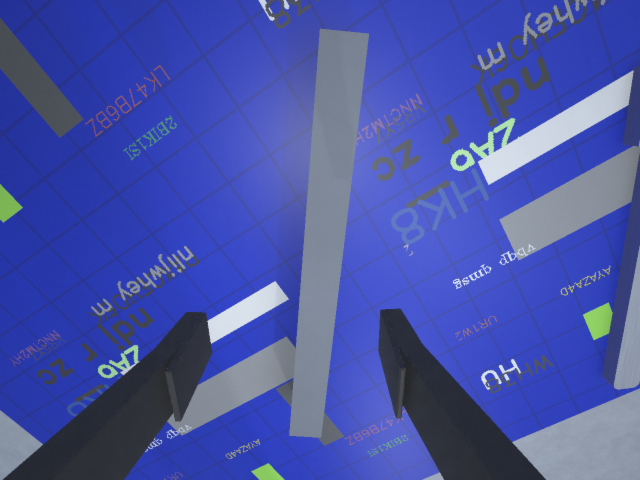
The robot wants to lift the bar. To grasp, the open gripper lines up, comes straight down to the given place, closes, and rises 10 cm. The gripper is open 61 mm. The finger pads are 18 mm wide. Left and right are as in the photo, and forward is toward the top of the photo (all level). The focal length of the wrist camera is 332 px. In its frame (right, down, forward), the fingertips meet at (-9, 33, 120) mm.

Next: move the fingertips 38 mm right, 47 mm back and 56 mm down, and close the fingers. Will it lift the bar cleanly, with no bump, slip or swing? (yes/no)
no

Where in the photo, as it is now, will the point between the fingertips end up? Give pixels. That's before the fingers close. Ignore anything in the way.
(370, 343)
